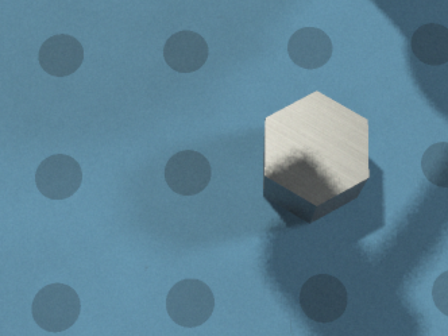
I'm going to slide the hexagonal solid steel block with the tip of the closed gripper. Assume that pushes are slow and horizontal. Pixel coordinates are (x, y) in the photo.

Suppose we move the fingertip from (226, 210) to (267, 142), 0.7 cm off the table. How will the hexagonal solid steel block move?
It slides, and turns clockwise by about 20° (seen from above).
